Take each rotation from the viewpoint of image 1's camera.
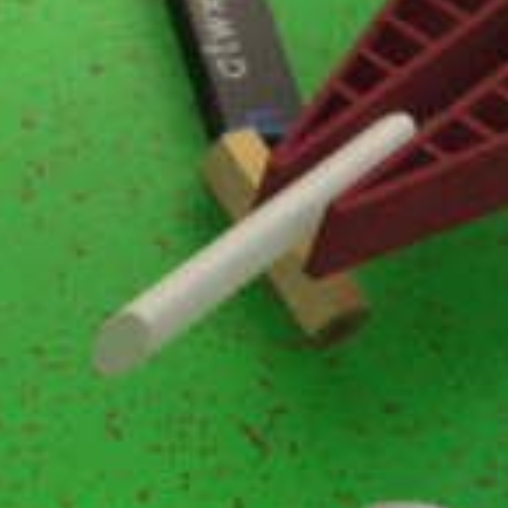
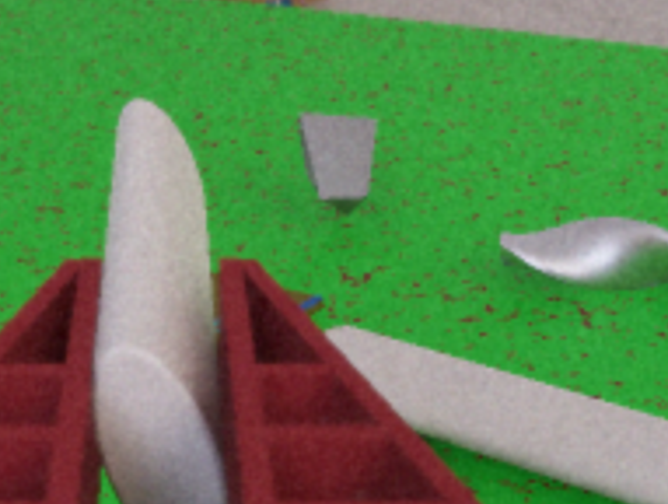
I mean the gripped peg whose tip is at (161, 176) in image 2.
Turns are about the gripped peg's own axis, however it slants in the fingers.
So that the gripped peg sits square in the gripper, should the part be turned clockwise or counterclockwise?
Counterclockwise

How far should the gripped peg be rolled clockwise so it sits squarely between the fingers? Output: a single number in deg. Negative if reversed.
-19
